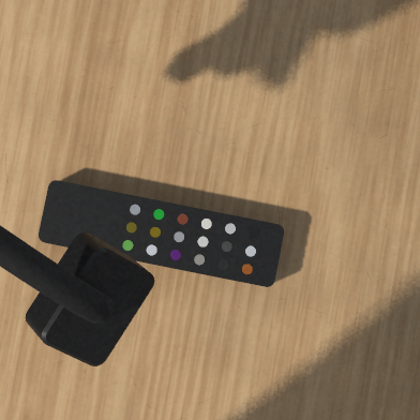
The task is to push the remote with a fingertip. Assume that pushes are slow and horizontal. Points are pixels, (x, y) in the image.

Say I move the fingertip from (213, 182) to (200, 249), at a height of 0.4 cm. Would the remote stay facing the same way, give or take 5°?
No
